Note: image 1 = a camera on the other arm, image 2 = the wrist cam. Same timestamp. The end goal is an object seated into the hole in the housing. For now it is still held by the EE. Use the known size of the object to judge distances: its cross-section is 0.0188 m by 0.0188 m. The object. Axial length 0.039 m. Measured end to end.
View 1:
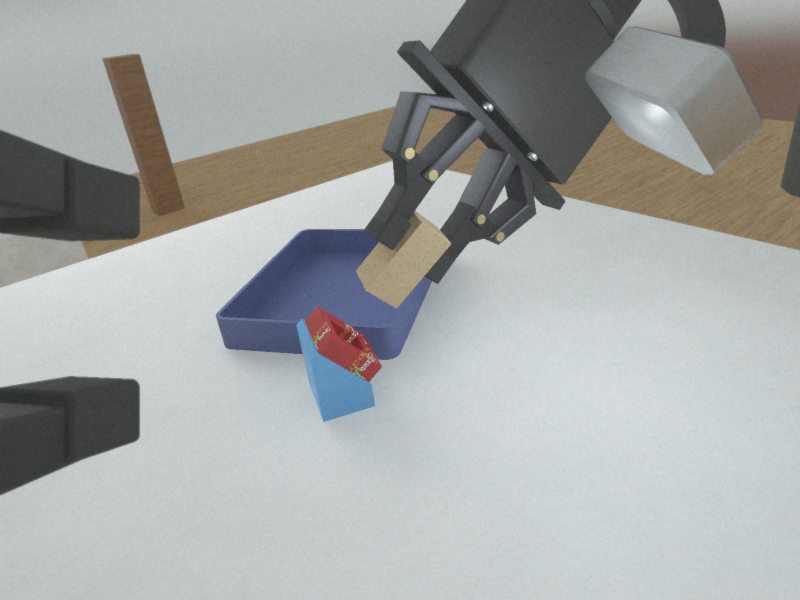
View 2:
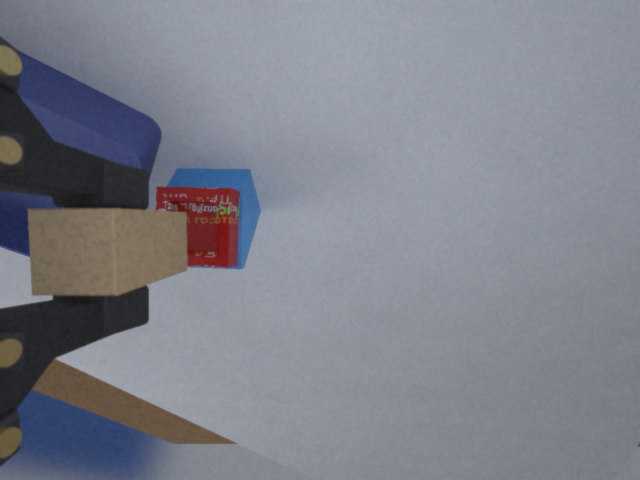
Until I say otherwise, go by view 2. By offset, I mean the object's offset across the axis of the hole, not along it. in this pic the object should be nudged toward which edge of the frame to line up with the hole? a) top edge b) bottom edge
a
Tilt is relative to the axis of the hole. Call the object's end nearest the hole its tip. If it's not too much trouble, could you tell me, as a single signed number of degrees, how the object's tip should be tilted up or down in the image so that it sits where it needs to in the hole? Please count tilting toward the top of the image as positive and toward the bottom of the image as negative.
-3°
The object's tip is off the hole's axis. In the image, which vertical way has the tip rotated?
Up
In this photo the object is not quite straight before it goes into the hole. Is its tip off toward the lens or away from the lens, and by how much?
Away from the lens, 5°
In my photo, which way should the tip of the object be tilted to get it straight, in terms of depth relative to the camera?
Toward the camera
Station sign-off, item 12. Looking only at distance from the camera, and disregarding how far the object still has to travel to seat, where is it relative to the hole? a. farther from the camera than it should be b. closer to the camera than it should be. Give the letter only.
b
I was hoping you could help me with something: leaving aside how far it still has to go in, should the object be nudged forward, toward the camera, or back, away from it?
back
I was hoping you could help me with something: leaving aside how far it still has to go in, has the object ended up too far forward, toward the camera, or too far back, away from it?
forward
